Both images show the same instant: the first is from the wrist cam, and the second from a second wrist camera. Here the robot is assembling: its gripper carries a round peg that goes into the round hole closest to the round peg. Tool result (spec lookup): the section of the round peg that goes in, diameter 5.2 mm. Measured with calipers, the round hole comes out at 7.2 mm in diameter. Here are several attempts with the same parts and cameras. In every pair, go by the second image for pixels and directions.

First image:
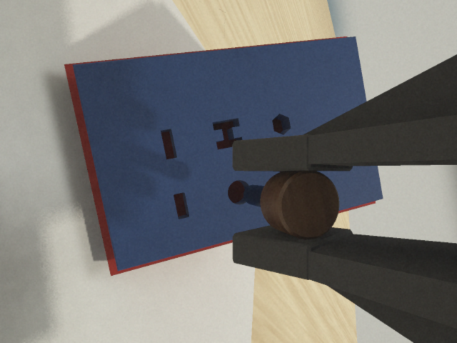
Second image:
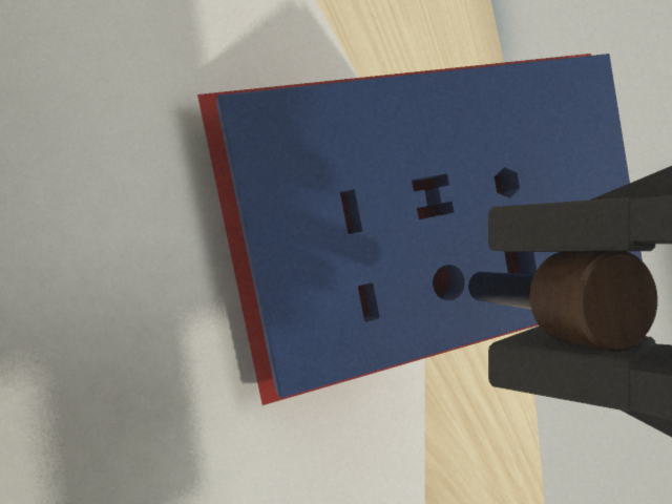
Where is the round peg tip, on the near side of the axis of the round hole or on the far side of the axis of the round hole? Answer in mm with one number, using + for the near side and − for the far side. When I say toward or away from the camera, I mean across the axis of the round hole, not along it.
0.0
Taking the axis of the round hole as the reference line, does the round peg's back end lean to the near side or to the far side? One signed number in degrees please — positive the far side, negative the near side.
0
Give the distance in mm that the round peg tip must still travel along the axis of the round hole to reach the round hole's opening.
11.3 mm

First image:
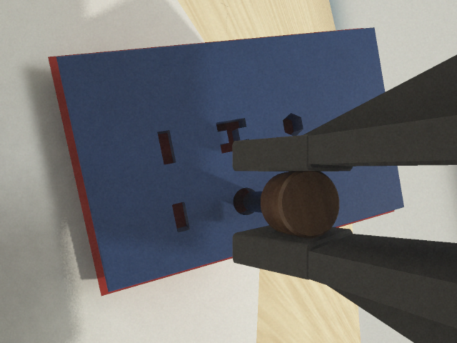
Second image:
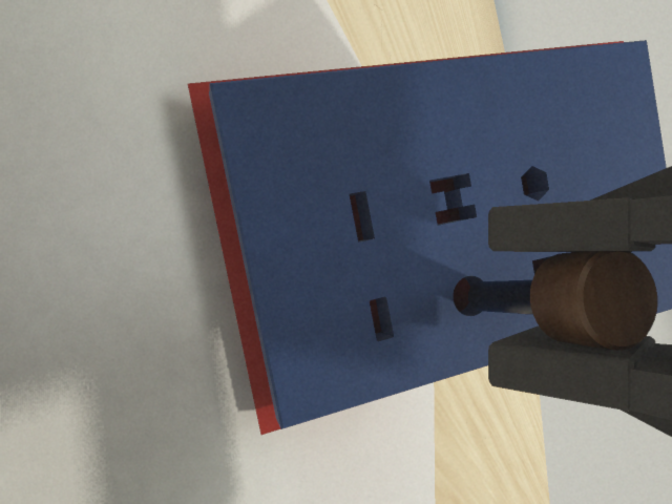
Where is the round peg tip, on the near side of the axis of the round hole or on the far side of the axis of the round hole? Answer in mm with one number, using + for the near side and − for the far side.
-1.4
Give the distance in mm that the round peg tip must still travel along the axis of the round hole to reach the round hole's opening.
0.9 mm

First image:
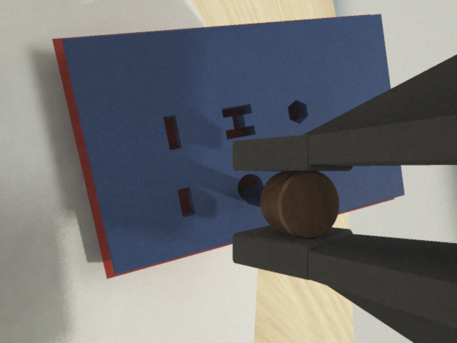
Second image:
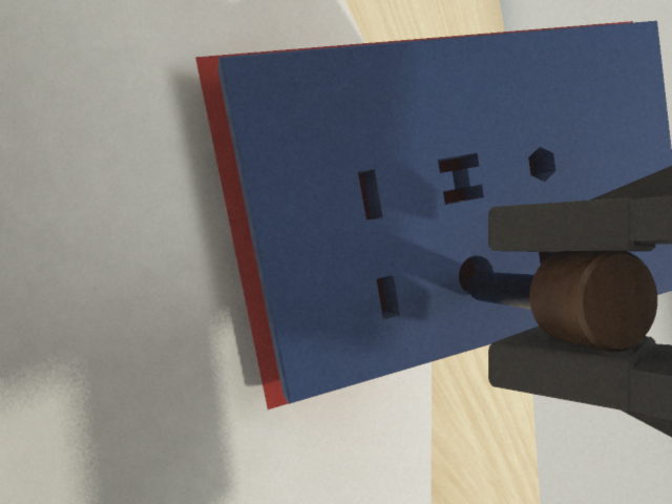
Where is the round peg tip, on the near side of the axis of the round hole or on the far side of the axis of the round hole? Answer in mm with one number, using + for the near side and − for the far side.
-0.4
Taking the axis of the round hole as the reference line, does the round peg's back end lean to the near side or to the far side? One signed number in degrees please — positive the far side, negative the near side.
-1
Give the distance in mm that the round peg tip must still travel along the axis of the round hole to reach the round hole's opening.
1.4 mm

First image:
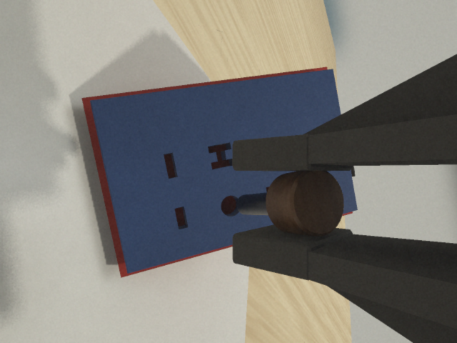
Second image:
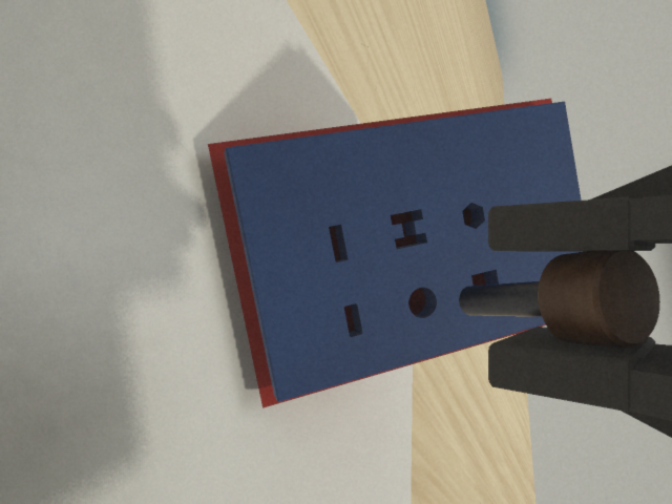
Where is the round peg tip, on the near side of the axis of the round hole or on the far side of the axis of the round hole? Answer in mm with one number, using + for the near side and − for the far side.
4.5
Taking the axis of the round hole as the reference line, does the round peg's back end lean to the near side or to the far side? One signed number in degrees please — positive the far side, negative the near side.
7
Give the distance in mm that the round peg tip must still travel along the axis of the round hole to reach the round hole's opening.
26.8 mm

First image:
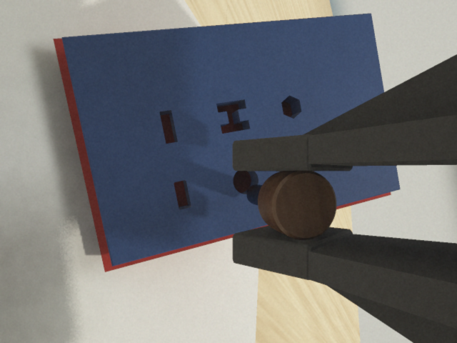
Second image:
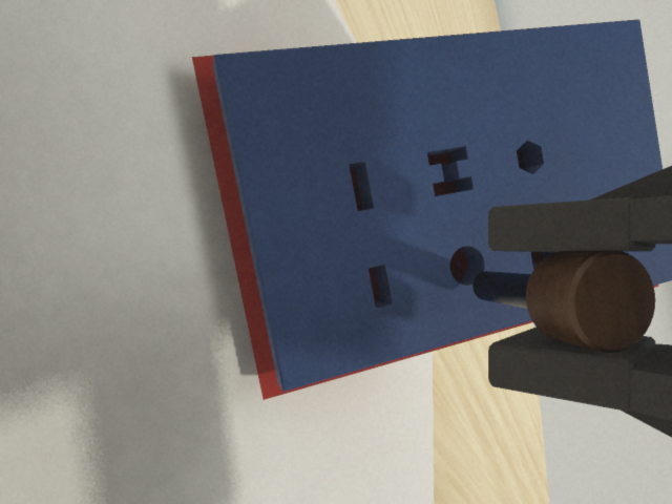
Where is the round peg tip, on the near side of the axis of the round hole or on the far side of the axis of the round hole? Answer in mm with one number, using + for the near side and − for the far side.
-1.9
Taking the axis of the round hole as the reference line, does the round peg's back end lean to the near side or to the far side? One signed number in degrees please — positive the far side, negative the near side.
-4
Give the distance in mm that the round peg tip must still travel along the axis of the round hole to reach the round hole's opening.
3.3 mm
